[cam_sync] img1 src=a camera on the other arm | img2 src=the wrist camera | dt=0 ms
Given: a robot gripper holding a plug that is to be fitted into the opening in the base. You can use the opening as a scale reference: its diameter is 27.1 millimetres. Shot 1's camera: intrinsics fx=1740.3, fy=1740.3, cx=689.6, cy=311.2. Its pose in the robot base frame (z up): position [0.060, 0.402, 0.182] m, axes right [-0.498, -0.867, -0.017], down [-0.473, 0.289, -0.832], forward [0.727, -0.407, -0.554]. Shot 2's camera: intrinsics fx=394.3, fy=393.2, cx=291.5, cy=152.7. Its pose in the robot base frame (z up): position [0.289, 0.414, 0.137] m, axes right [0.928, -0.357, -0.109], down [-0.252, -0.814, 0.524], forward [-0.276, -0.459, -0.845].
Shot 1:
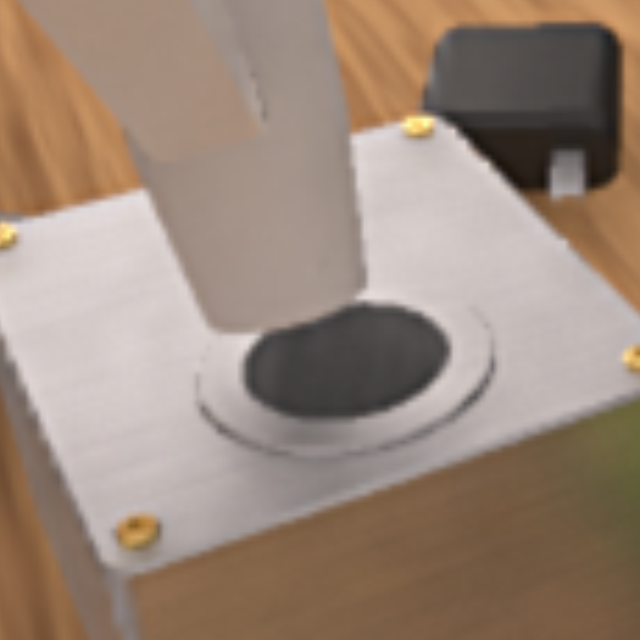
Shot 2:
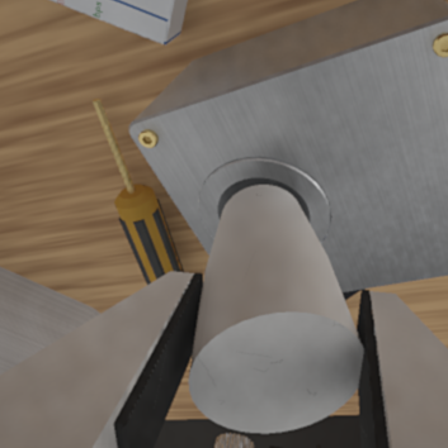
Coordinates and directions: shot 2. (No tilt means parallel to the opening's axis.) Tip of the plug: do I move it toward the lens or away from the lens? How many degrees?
Toward the lens, 10°

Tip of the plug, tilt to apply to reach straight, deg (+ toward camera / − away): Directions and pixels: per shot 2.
10°

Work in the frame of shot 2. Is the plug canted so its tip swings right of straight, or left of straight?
Left

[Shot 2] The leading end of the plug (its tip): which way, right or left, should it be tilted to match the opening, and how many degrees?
Right, 12°

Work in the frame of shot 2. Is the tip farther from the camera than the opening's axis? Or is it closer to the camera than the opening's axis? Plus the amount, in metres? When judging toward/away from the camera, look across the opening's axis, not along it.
0.007 m closer

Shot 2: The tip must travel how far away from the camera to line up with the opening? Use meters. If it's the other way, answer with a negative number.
0.007

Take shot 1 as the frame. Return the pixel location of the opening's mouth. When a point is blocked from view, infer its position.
(346, 358)

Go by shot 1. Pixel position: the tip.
(287, 300)

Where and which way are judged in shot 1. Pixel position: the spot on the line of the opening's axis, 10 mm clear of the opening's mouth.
(336, 294)

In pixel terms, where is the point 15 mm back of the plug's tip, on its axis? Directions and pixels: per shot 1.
(256, 190)

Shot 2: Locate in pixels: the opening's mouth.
(263, 215)

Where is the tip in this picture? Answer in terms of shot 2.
(262, 219)

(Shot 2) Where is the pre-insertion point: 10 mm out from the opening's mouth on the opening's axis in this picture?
(257, 240)

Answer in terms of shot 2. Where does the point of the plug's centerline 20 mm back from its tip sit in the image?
(267, 272)

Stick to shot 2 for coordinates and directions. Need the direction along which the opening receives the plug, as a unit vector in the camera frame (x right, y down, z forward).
[0.11, -0.52, 0.84]

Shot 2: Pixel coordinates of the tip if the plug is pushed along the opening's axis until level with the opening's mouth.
(267, 198)

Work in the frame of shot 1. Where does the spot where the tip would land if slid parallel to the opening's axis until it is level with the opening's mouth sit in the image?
(297, 357)

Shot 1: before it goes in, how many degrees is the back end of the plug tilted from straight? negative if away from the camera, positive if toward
-15°

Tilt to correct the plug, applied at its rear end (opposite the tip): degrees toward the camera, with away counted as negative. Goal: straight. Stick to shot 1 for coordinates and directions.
15°

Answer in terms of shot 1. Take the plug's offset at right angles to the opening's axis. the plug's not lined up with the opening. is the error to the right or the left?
to the left

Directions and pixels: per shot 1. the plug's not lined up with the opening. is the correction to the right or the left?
to the right
